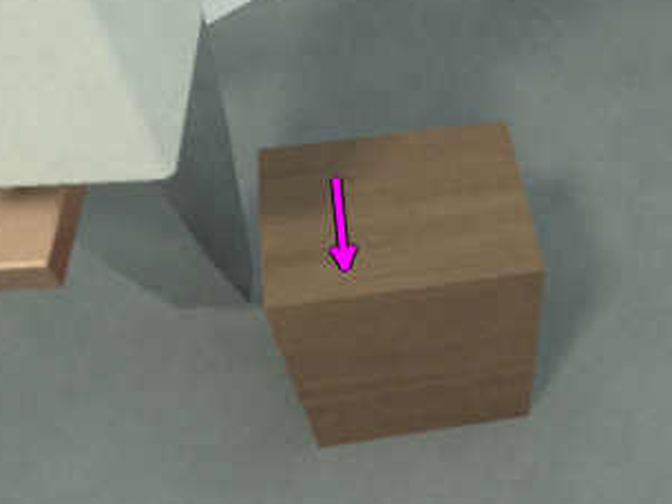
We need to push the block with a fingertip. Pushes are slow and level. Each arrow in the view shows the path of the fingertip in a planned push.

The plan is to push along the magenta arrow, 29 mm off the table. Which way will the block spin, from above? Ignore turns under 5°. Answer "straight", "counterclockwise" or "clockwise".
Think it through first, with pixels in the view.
The push goes from (336, 180) to (345, 266).
In the view, it goes mostly down.
The center of mass is at (406, 295).
The push's line passes left of the center of mass.
Pushing down, left of the center of mass, turns it counterclockwise.
Answer: counterclockwise
